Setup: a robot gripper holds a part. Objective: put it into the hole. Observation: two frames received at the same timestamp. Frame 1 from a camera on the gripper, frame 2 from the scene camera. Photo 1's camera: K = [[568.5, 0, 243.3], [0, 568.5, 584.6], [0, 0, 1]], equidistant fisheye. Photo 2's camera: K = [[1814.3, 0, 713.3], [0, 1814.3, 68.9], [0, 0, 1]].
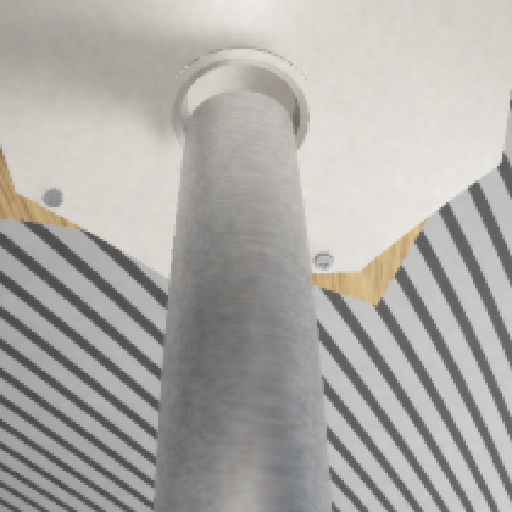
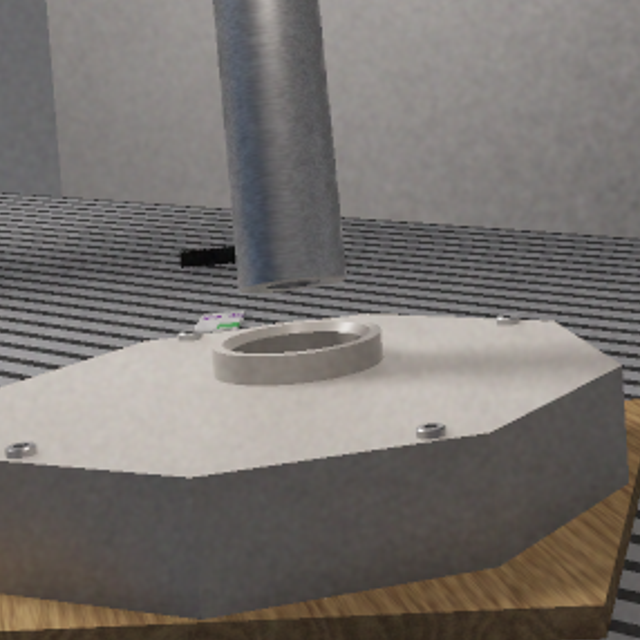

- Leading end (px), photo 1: [239, 133]
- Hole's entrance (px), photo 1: [240, 118]
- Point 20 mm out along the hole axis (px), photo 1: [239, 137]
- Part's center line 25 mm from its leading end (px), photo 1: [240, 192]
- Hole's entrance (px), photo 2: [297, 336]
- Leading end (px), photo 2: [293, 284]
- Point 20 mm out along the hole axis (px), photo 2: [290, 252]
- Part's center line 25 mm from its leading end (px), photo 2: [283, 179]
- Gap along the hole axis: 12.1 mm
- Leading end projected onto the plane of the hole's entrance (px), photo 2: [297, 336]
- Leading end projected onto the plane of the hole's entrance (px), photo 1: [240, 122]
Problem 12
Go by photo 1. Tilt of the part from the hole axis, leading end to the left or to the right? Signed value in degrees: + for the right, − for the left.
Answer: -1
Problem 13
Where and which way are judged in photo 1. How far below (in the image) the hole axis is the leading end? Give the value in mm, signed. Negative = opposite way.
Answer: +1.1
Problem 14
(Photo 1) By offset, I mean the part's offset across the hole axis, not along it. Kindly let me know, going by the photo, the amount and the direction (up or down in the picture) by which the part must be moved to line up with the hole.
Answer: Up, 1.1 mm
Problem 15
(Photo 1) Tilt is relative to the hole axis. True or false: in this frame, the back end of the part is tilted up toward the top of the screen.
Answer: False
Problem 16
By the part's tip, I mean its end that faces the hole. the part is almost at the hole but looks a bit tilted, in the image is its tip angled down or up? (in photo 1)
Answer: its tip is angled up.
